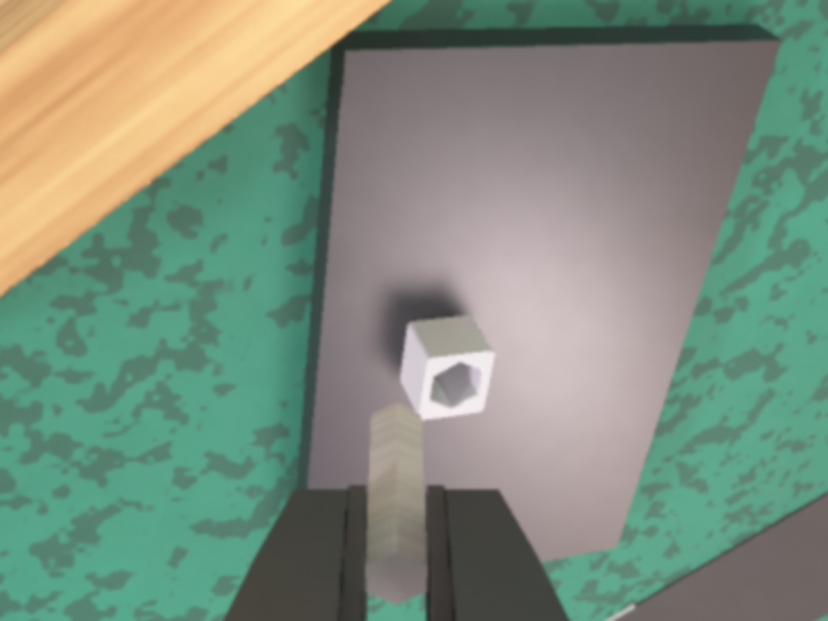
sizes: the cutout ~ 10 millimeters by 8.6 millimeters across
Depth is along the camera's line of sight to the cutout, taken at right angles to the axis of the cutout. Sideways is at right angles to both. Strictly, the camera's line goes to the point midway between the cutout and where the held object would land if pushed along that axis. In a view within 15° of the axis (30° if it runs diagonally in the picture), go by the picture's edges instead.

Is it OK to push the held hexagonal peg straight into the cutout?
Not yet. Tilt the held hexagonal peg's back end 14° right and 15° to the far side, pivoting on its leading end. Turn it 5° clockwise, as seen from its back end. Move the held hexagonal peg 11.1 mm right and 10.6 mm to the far side. Then push it straight in.
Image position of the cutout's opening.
(456, 385)
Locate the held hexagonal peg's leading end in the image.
(396, 426)
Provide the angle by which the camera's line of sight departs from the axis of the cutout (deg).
47°
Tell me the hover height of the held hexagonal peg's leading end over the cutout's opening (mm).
11.9 mm
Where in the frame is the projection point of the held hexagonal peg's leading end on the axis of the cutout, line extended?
(483, 435)
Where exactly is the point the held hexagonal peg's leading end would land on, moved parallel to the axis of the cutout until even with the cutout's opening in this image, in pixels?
(373, 375)
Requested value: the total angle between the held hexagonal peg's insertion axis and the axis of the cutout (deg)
20°
